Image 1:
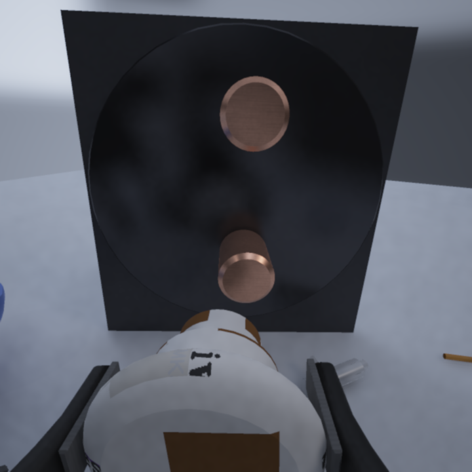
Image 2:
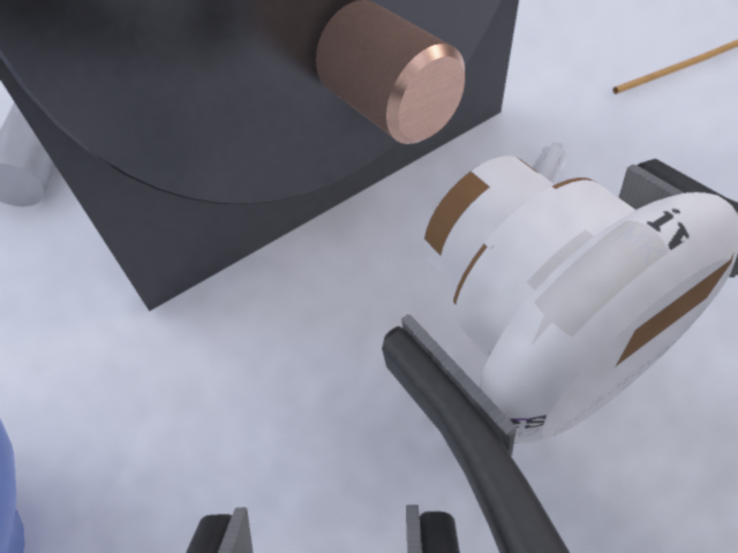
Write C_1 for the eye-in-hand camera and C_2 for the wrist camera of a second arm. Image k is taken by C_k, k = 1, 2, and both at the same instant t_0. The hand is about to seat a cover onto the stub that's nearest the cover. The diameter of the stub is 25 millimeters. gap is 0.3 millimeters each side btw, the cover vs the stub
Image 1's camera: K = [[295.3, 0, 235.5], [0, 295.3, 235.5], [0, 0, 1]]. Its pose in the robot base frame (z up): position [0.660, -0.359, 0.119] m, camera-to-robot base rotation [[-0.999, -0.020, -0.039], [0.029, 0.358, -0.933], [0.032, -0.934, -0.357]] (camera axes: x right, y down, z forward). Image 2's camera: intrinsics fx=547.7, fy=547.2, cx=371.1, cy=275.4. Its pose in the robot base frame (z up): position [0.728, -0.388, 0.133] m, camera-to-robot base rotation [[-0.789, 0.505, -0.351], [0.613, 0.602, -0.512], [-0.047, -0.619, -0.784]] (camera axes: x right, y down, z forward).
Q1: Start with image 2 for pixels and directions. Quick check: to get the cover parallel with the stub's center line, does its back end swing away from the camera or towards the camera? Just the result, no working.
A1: away
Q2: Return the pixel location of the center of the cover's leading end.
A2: x=476, y=213
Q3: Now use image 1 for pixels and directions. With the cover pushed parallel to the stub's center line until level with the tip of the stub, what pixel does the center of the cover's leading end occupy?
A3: x=221, y=300
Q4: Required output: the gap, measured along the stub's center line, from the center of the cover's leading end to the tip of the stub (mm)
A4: 27
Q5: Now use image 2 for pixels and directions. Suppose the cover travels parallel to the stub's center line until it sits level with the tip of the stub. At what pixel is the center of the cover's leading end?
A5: x=397, y=153
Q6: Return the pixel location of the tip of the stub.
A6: x=432, y=100
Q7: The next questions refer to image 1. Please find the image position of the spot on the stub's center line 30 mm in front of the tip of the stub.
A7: x=252, y=325
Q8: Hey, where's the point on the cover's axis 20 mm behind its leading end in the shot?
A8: x=213, y=391
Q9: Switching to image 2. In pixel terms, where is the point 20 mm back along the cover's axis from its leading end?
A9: x=541, y=271
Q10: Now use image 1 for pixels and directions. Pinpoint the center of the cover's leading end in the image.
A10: x=220, y=343
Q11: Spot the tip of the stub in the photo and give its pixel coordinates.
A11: x=246, y=281
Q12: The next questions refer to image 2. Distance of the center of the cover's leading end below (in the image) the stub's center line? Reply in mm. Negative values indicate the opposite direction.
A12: 15
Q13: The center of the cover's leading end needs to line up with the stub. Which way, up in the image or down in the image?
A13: up
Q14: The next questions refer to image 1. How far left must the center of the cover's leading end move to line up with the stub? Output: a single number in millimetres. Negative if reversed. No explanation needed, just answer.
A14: -11
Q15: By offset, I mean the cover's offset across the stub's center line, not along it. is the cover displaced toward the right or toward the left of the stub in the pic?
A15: toward the left
